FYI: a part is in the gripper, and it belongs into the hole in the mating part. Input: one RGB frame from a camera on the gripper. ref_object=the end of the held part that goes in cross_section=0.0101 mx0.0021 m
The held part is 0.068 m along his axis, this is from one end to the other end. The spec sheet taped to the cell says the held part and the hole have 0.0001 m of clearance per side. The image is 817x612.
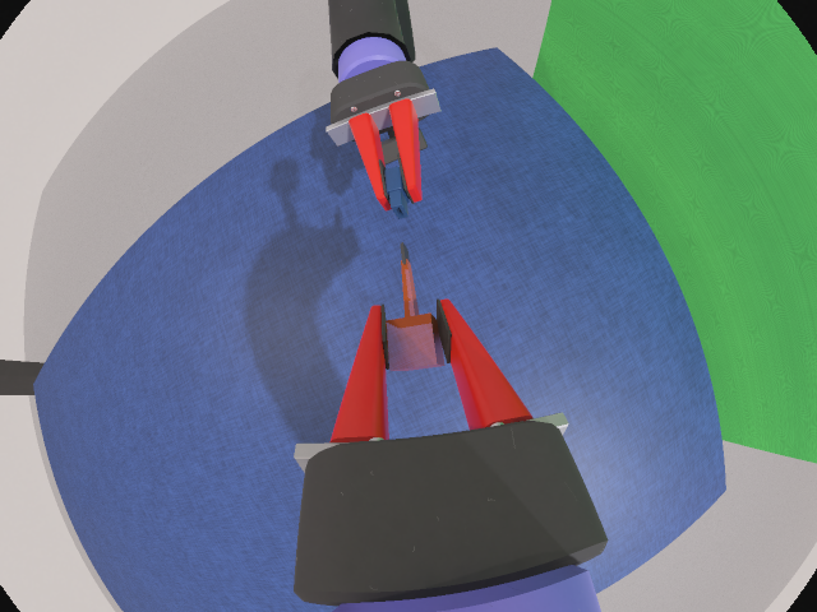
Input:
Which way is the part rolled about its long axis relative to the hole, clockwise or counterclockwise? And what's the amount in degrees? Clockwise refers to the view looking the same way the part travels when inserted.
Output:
Hard to tell from this view: somewhere between 21 degrees clockwise and 12 degrees counterclockwise. A closer look or another angle would help.
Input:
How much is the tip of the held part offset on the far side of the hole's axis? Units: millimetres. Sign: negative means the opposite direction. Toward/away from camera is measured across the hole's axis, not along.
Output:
0.0
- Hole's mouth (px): (400, 212)
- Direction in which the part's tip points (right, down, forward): [-0.11, -0.97, 0.24]
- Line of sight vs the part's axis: 64 degrees
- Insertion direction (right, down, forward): [-0.10, -0.97, 0.24]
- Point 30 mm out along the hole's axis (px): (405, 257)
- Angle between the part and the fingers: 43 degrees
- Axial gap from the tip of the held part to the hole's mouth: 22.6 mm
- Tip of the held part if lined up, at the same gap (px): (403, 246)
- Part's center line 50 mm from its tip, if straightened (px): (413, 334)
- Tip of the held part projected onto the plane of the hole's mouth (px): (400, 212)
